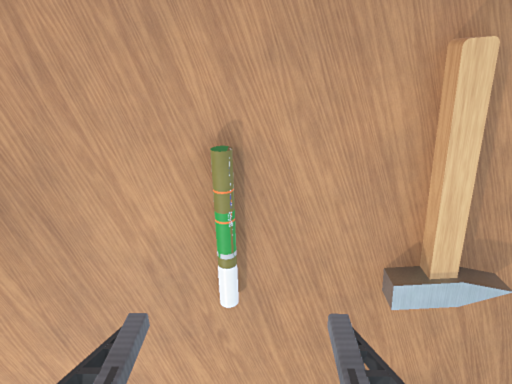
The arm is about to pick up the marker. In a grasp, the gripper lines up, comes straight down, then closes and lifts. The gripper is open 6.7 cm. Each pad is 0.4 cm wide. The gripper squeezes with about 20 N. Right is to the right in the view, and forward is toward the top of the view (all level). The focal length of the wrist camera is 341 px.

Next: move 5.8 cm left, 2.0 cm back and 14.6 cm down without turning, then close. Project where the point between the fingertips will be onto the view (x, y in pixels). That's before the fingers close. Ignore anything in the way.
(178, 201)

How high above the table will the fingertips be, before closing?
0.4 cm

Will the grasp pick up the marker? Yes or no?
No
